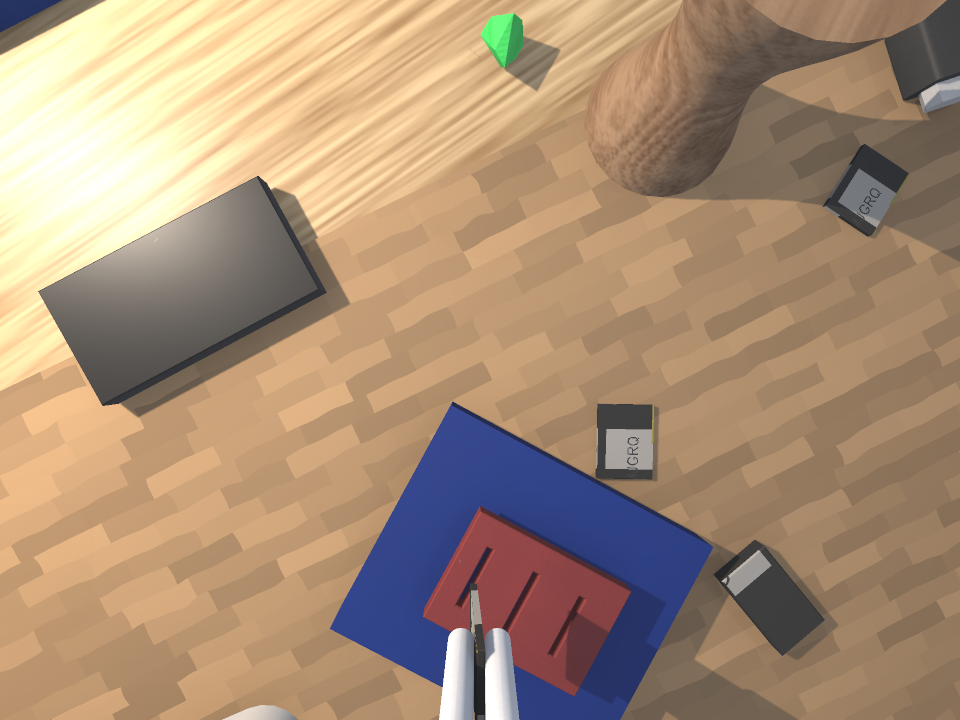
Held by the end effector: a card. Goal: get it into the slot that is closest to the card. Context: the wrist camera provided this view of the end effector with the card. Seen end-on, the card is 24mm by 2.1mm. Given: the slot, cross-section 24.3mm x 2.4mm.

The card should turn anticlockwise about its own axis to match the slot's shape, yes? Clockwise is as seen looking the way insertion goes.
no
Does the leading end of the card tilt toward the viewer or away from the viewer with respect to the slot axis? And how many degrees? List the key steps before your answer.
If it were straight, the card would be seen about 30° from end-on
It's seen about 31° from end-on
Its back end leans 31 - 30 = 1° away from the viewer, so its leading end points toward the viewer
Final answer: toward, 1°
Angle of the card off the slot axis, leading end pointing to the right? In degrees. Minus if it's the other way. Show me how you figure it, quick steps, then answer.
Leading end at x=473, y=620
30 mm back along its center line: x=480, y=692
If it were straight, that would be at x=475, y=689
The difference has a component of 4.9 px to the right
At about 4.0 px/mm, that's 4.9 / 4.0 = 1.2 mm
Its back end leans asin(1.2 / 30) = 2° that way, so its leading end points to the left
Final answer: -2
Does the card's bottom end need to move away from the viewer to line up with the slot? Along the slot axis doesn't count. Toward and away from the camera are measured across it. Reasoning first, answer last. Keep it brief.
Leading end at x=473, y=620, slot at x=474, y=578
Gap along the axis ≈ 25.2 mm
Pushed straight in, it lands at x=472, y=581
Its miss has a component of 3.2 px away from the viewer
Scale that way ≈ 2.69 px/mm
Offset = 3.2 / 2.69 = 1.2 mm
Final answer: no
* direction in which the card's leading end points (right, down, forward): [-0.07, -0.03, 1.00]
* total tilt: 3°
